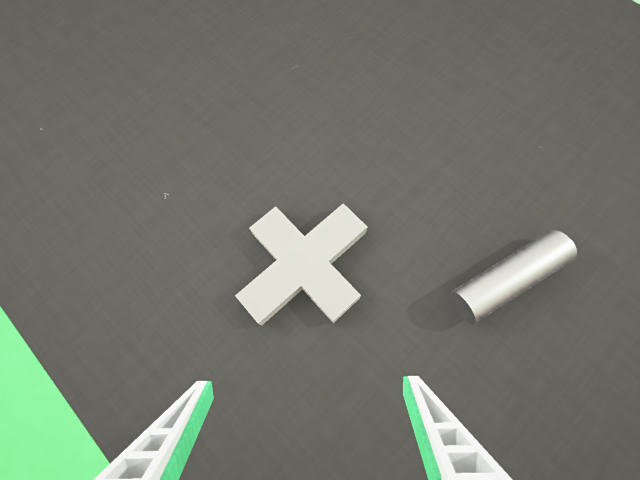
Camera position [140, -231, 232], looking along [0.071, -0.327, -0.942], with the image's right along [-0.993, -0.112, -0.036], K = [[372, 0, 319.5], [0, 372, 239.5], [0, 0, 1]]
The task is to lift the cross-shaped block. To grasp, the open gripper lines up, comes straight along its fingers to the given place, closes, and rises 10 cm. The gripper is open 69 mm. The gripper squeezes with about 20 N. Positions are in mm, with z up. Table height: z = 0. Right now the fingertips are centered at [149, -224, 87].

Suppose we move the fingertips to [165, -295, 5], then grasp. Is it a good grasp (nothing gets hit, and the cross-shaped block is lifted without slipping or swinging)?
Yes
